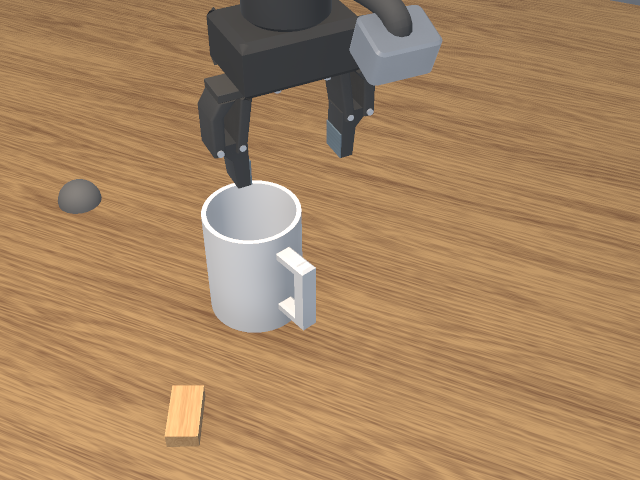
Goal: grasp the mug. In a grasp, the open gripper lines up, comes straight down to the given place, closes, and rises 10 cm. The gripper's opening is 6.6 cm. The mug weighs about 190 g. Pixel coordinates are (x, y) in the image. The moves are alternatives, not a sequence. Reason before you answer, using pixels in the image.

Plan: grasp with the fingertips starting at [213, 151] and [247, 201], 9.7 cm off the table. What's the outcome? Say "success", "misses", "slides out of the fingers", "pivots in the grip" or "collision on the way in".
Way in: clear.
Between the pads: nothing. They close 0.9 cm short of it.
Answer: misses

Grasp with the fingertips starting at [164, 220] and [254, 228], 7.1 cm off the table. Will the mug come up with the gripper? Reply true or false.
Way in: clear.
The fingers overlap it by 1.7 cm from their tips.
Width at the pads: 0.5 cm
Once gripped, the pads press on it about 5° from head-on.
Weight: about 190 g
Center of mass: [260, 266], 3.8 cm horizontally from the middle of where it's gripped
The pads can hold that.
Answer: true

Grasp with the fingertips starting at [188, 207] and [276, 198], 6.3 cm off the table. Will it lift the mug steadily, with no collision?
Way in: clear.
The fingers overlap it by 2.4 cm from their tips.
They only catch its edge, so the first finger pushes it aside.
Answer: No.

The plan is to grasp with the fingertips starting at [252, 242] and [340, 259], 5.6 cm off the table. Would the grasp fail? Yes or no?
Way in: clear.
The fingers overlap it by 3.1 cm from their tips.
Width at the pads: 0.5 cm
Once gripped, the pads press on it about 5° from head-on.
Weight: about 190 g
Center of mass: [260, 266], 2.8 cm horizontally from the middle of where it's gripped
The pads can hold that.
Answer: No

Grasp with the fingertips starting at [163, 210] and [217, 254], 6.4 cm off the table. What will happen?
Way in: a finger hits the mug at [214, 229].
Answer: A finger hits the mug on the way in.

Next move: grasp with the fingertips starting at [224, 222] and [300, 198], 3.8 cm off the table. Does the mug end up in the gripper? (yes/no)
Way in: clear.
Between the pads: nothing. They close 0.8 cm to the side of it.
Answer: no

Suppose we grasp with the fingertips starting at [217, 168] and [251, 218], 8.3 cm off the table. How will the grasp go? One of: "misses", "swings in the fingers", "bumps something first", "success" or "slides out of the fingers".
Way in: clear.
The fingers overlap it by 0.5 cm from their tips.
Width at the pads: 0.5 cm
Once gripped, the pads press on it about 10° from head-on.
Weight: about 190 g
Center of mass: [260, 266], 3.9 cm horizontally from the middle of where it's gripped
The pads can hold that.
Answer: success

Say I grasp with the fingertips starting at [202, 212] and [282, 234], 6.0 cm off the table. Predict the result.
Way in: a finger hits the mug at [291, 198].
Answer: A finger hits the mug on the way in.
